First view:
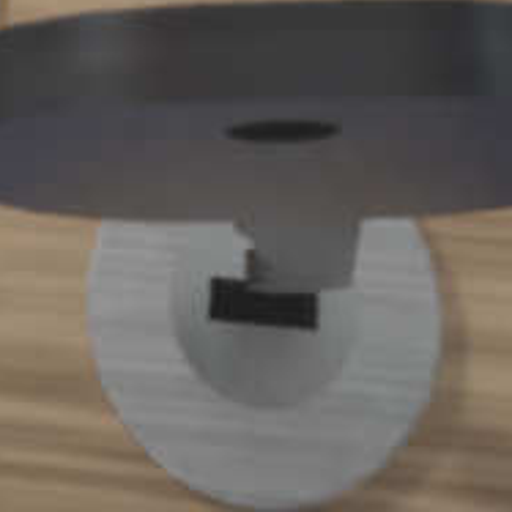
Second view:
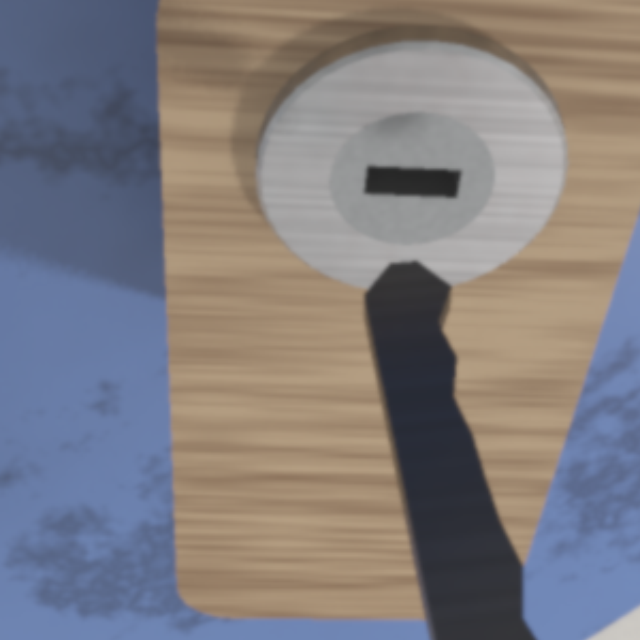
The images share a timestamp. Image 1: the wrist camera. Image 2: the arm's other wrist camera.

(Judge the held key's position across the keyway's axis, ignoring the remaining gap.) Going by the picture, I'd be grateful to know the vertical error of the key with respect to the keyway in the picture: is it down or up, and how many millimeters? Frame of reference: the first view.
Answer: Up, 0.7 mm
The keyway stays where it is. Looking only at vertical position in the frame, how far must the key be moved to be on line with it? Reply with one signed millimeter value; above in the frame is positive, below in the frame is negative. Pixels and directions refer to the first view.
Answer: -0.7 mm
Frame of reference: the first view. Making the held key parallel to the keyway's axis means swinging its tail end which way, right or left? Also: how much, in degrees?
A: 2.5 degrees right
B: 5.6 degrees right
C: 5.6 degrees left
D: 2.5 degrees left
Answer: B
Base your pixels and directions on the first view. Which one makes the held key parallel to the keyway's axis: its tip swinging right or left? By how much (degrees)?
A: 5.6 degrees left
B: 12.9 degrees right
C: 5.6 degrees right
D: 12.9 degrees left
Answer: A
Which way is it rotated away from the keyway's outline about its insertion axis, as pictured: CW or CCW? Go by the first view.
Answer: CCW
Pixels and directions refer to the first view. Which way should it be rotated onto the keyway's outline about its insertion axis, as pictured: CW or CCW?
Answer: CW
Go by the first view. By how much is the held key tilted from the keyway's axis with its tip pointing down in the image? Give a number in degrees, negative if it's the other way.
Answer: 0.2
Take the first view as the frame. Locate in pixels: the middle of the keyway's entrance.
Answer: [263, 303]
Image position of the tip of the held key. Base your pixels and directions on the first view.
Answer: [294, 274]
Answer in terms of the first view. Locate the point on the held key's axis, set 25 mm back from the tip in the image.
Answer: [289, 213]
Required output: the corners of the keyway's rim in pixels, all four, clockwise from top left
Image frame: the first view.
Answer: [209, 276], [318, 286], [318, 331], [208, 320]
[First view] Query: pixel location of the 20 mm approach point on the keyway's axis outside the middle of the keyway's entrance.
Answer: [289, 266]
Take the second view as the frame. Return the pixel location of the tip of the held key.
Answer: [403, 272]
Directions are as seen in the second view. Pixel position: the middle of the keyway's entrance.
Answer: [412, 181]
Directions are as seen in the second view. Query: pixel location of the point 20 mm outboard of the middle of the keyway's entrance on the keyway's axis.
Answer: [433, 371]
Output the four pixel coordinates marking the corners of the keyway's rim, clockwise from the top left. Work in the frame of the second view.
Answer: [366, 165], [462, 169], [457, 197], [363, 193]
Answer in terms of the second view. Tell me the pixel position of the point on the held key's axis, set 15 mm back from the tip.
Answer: [440, 428]
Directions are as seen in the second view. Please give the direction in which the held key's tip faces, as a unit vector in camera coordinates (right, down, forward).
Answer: [-0.14, -0.76, 0.63]
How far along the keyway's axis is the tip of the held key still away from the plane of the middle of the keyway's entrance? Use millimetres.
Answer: 9.4 mm
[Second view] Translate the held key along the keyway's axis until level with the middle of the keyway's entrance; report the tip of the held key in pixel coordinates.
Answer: [395, 189]
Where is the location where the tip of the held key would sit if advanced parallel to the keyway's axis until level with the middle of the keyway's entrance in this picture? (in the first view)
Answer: [282, 291]
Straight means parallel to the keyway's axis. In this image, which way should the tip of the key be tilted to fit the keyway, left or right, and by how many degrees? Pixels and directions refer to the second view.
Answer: Right, 5.6 degrees
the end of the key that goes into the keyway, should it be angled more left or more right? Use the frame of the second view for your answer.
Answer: right
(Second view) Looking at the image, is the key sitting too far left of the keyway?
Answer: Yes
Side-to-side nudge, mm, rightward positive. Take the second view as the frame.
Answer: 1.4 mm
